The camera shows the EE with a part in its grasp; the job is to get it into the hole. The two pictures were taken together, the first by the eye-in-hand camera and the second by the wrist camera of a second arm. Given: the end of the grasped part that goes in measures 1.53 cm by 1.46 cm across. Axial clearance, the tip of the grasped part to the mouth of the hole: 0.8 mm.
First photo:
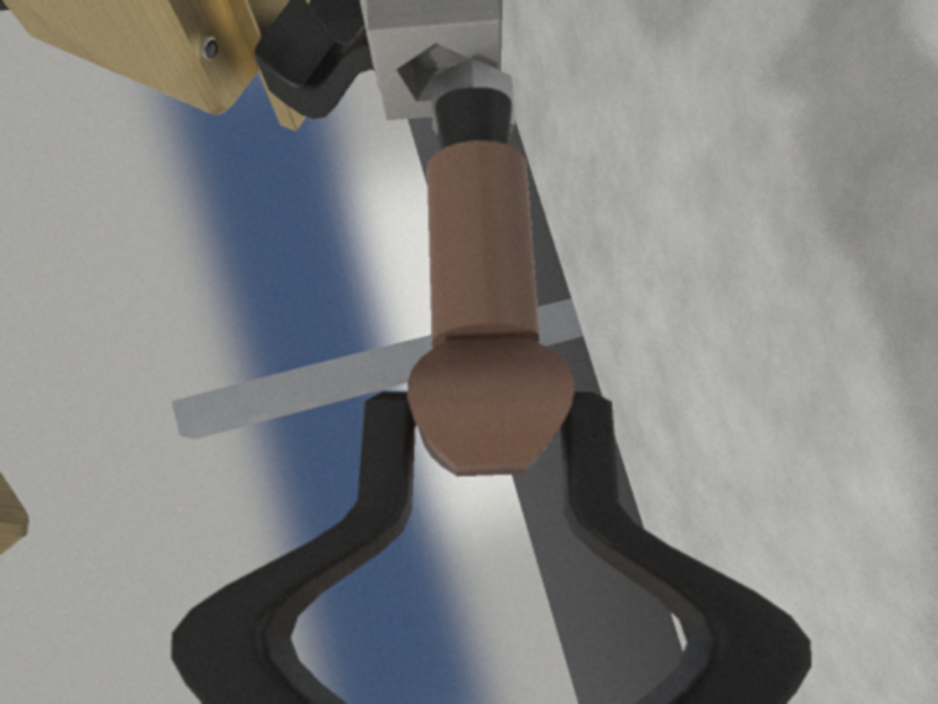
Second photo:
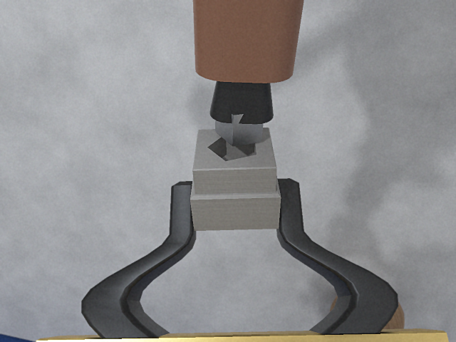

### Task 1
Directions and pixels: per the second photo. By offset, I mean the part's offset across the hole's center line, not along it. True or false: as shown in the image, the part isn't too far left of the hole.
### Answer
True
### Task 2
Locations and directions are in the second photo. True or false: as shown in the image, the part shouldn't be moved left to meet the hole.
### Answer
False
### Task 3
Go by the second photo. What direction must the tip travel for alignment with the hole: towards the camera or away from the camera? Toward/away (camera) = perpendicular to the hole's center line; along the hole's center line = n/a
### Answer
Towards
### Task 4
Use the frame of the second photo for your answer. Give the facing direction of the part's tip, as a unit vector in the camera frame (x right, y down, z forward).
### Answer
[-0.03, 0.78, 0.63]
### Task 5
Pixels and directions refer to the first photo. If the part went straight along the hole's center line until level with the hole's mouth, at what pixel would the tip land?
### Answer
(471, 81)
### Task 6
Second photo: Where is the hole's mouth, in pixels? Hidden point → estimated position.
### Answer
(233, 146)
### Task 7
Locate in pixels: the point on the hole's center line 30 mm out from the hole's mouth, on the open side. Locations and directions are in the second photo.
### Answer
(231, 48)
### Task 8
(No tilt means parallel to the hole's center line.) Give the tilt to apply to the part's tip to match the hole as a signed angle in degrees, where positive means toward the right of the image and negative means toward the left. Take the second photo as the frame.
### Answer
+4°
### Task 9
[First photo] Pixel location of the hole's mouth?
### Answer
(438, 75)
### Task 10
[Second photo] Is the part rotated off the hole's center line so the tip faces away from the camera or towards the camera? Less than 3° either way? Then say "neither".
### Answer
neither
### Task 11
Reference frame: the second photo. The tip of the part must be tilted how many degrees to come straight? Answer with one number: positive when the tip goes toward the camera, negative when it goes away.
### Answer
+2°
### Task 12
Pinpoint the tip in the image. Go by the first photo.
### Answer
(471, 84)
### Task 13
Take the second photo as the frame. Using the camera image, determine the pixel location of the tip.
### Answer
(240, 133)
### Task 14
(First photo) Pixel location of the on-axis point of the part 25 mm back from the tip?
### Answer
(477, 200)
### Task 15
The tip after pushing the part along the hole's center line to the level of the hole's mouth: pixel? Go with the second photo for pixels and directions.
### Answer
(240, 136)
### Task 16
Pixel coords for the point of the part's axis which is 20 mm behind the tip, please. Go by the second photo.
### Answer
(243, 74)
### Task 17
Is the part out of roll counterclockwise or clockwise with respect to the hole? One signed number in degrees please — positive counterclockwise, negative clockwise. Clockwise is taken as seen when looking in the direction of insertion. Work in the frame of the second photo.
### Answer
-1
